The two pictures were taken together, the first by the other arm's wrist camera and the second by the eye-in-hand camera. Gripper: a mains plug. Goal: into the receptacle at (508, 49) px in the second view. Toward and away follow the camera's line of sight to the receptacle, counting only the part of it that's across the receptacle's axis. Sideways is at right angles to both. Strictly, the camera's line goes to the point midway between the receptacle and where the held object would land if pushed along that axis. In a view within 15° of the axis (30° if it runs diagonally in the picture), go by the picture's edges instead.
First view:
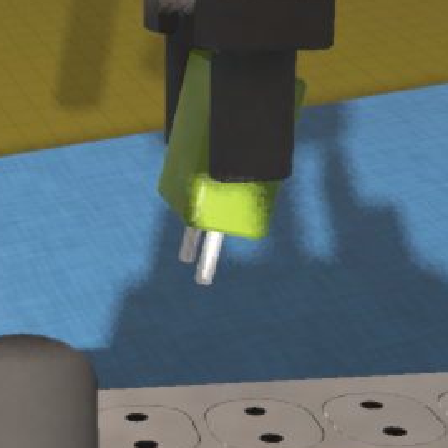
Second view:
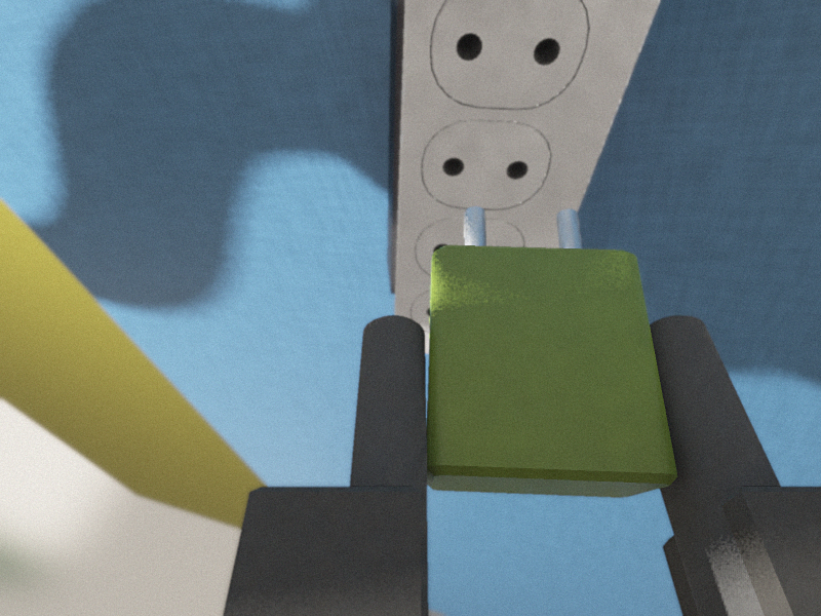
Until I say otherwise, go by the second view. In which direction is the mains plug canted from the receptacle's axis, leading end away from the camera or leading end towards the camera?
towards
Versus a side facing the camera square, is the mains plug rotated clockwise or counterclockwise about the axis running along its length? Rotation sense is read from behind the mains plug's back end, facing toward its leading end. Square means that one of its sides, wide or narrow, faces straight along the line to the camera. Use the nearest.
clockwise
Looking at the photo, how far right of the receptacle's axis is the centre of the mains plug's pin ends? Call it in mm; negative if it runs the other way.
-5.4
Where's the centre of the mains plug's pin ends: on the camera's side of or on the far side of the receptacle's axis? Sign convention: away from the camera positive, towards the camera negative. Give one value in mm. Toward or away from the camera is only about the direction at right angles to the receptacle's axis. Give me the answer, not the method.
+13.1
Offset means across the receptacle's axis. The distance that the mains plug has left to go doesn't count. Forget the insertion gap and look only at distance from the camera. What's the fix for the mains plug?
Move it toward the camera.
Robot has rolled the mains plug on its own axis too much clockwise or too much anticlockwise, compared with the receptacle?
anticlockwise
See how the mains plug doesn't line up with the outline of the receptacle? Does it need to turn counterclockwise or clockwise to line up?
clockwise
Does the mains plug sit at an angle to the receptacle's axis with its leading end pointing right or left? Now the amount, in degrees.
7° right
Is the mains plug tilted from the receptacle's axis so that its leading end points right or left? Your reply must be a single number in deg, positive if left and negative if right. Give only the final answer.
-7
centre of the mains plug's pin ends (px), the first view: (194, 271)
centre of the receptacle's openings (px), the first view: (141, 430)
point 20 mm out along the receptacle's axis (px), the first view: (140, 361)
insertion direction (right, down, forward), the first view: [0.02, 0.95, 0.32]
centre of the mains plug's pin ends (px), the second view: (520, 212)
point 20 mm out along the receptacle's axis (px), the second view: (518, 89)
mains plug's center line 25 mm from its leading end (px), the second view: (528, 321)
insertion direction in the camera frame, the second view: [0.00, -0.77, 0.63]
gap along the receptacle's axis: 44.1 mm
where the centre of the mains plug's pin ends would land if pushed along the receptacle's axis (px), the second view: (498, 105)
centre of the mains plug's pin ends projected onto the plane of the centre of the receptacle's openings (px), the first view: (192, 427)
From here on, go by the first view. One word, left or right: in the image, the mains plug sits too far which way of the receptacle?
right
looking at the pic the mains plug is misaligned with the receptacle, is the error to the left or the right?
to the right
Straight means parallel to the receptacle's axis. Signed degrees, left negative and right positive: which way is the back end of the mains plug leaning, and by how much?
+13°
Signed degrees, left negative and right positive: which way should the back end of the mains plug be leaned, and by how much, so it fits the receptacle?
-13°
